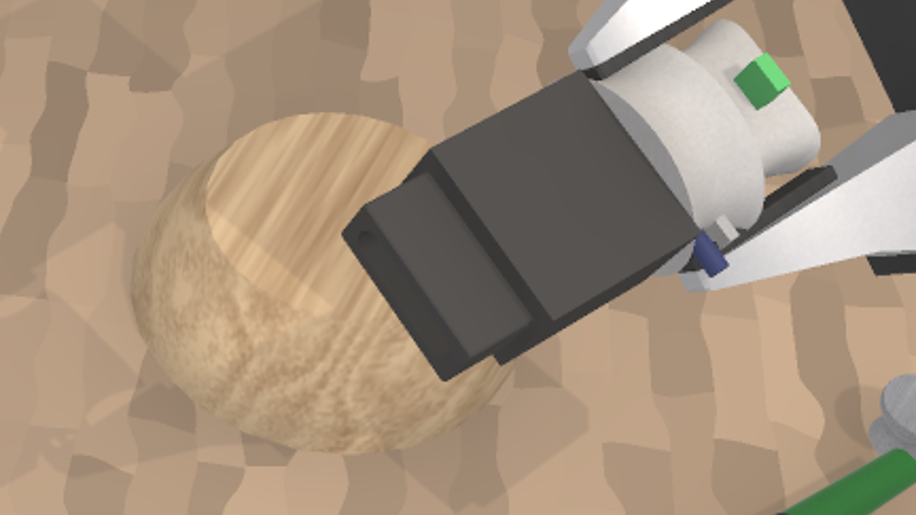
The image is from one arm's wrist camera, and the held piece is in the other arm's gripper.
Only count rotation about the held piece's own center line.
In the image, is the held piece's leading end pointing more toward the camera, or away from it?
Toward
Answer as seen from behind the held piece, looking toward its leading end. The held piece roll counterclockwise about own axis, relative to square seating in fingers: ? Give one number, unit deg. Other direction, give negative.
-20.1
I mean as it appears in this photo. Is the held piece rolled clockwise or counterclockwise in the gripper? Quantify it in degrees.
Counterclockwise, 20.1°
